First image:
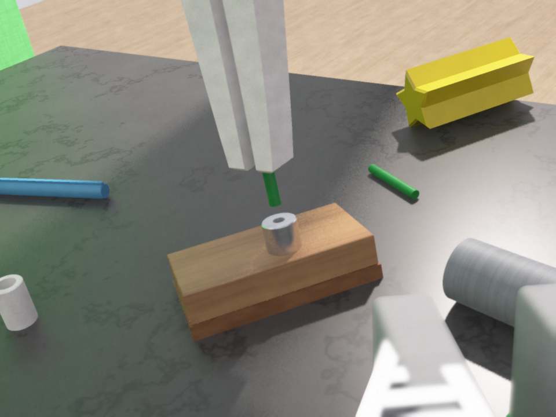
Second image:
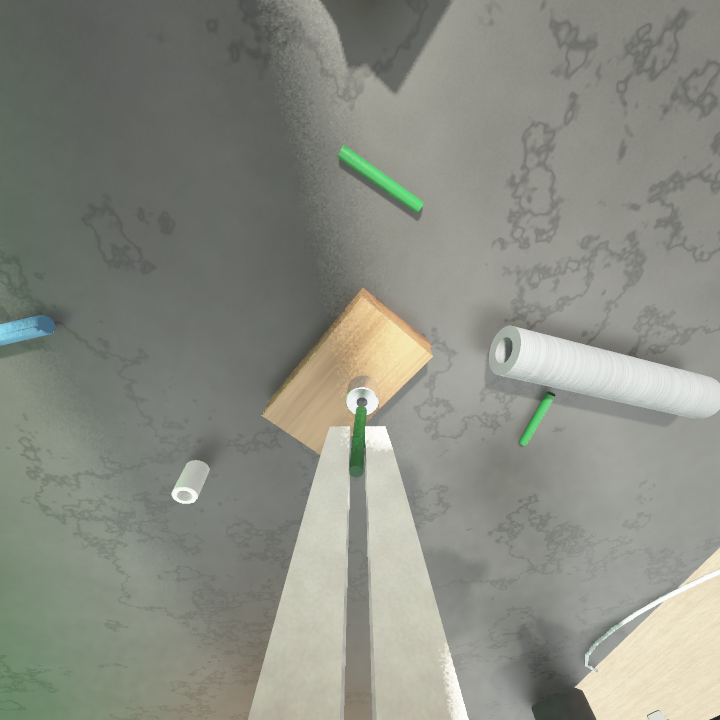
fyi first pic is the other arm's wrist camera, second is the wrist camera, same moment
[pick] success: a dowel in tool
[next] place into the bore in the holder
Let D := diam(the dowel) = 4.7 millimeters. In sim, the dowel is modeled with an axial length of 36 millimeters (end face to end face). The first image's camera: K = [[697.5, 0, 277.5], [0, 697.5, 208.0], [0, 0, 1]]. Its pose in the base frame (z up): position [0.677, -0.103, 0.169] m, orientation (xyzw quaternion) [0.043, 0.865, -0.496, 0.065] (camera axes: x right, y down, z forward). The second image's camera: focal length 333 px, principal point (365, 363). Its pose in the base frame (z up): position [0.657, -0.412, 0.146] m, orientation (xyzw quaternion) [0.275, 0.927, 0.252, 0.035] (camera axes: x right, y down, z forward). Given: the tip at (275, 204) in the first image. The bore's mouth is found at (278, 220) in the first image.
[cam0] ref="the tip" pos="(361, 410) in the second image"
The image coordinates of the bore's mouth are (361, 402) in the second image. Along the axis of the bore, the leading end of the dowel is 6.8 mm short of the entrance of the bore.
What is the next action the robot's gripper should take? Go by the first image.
It's lined up and straight, so push it straight in.
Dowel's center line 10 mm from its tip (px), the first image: (270, 180)
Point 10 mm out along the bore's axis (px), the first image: (273, 196)
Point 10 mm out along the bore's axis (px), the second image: (360, 415)
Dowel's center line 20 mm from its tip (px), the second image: (358, 440)
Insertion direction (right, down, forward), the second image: [0.03, -0.41, 0.91]
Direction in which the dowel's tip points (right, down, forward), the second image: [0.04, -0.40, 0.91]
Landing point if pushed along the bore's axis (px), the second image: (362, 402)
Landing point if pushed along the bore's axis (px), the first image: (278, 220)
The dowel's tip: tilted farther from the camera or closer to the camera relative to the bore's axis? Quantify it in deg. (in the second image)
0.2° farther
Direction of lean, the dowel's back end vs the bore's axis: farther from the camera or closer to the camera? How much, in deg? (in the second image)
0.2° closer
